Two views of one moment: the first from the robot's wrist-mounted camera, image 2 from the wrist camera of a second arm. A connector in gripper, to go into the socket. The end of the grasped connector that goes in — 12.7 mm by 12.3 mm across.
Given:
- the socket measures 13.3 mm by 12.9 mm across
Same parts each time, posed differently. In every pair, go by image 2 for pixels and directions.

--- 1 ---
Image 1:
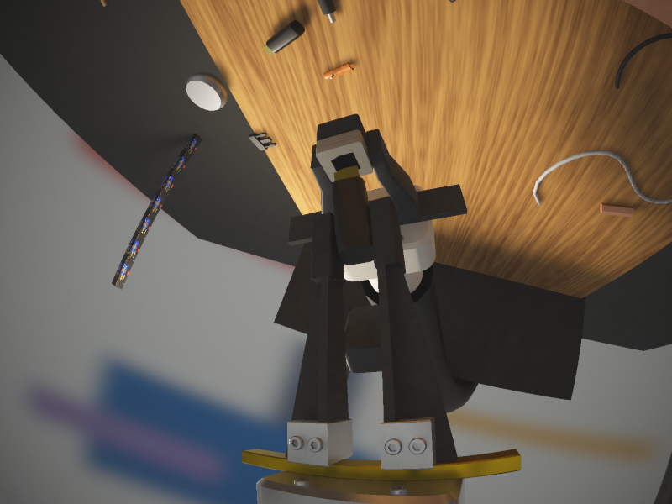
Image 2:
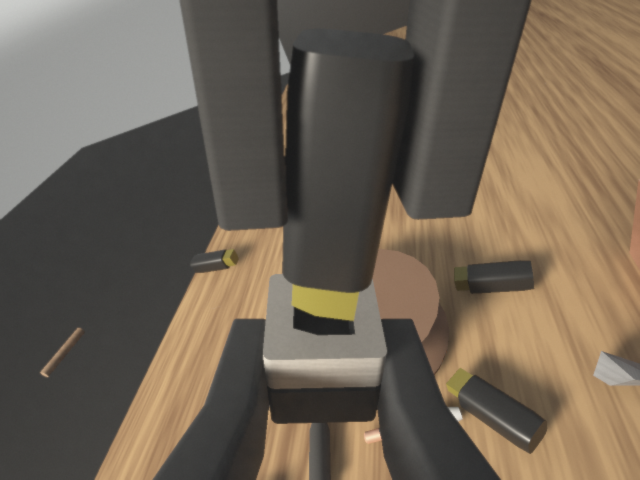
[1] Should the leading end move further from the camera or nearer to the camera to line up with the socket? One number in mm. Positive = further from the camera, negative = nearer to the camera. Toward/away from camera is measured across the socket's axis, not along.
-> 2.0
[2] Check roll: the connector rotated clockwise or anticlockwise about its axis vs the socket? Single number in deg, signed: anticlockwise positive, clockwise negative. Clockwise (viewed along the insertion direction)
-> -8
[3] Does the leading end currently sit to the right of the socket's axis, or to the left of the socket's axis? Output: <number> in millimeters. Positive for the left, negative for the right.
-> -0.3
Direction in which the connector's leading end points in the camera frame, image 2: [-0.07, 0.79, 0.61]

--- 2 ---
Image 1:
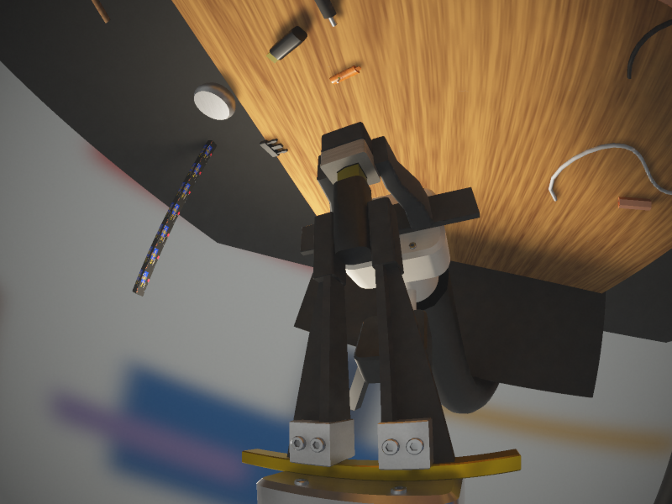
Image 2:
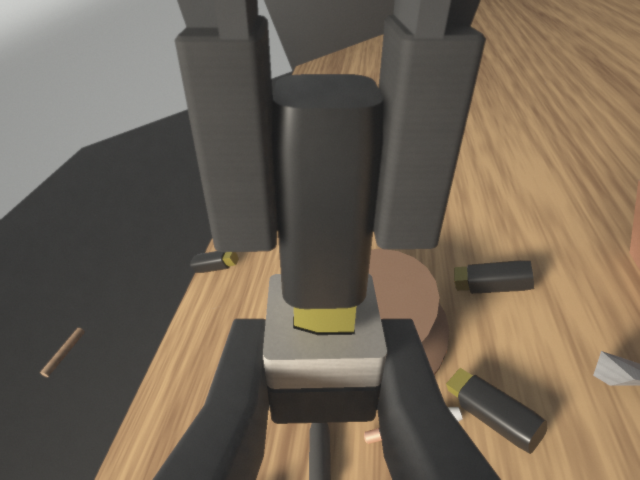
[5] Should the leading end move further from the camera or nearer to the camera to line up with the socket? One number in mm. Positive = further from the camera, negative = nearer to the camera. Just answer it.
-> 0.0
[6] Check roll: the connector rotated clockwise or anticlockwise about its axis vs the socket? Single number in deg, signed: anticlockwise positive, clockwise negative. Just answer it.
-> 0
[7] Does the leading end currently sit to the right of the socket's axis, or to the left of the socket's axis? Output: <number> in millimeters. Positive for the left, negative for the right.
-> 0.0
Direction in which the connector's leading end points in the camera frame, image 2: [0.00, 0.79, 0.62]

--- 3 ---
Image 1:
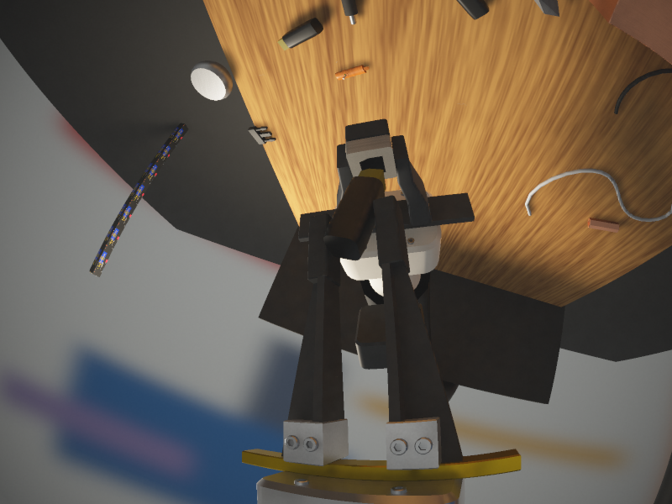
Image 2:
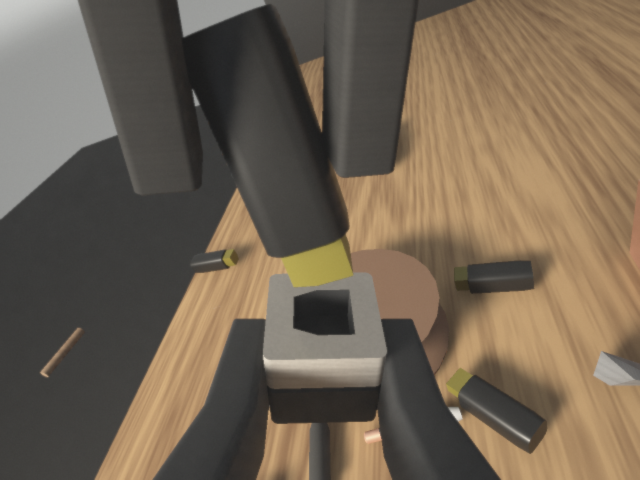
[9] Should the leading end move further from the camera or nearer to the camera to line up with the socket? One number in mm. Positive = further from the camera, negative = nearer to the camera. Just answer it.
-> -2.2
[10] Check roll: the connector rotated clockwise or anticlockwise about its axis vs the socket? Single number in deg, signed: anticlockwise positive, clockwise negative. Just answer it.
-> 0
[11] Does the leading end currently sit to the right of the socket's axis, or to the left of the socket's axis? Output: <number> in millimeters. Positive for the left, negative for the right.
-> 0.1
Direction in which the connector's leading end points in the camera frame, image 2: [0.32, 0.84, 0.43]

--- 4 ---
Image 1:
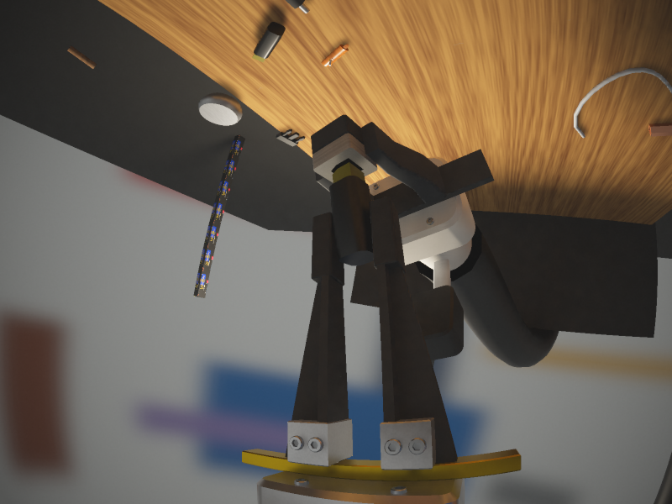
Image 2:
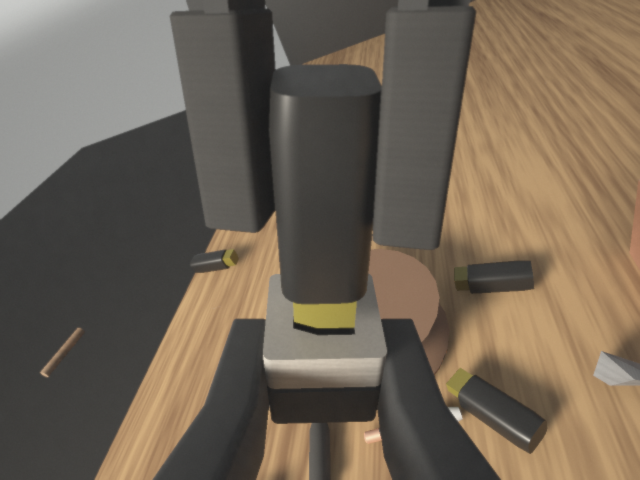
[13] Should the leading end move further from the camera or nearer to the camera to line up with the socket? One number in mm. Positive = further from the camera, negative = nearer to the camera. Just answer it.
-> 0.3
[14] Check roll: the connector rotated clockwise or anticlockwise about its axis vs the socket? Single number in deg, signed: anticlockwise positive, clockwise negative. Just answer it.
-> 0
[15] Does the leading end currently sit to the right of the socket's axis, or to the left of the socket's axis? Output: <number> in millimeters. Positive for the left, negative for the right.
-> 0.0
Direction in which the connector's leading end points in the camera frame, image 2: [0.00, 0.79, 0.61]

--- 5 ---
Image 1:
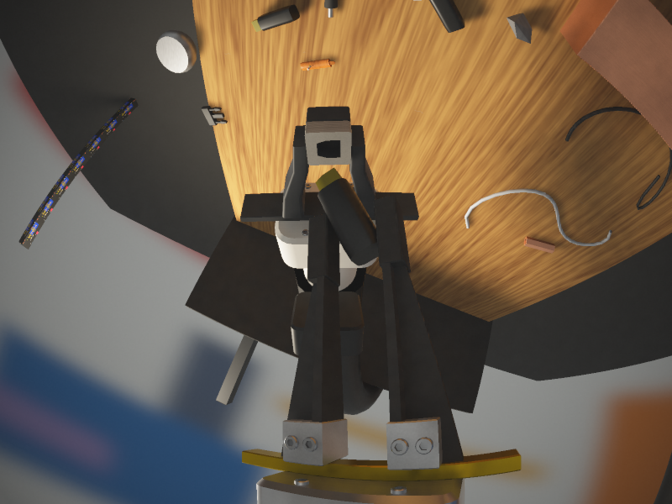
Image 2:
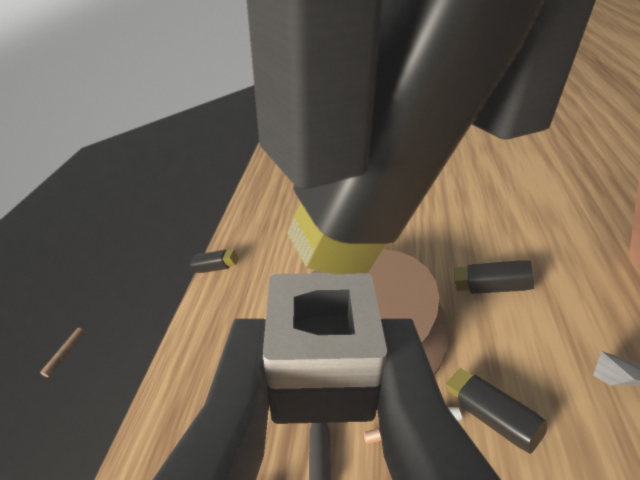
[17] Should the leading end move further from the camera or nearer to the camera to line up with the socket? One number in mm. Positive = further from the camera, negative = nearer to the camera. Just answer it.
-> 3.2
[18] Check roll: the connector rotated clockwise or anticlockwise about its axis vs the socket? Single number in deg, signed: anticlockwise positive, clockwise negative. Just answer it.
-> 24
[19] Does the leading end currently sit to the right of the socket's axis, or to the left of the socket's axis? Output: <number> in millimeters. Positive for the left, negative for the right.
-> -0.2
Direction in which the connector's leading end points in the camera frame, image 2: [-0.37, 0.74, 0.56]
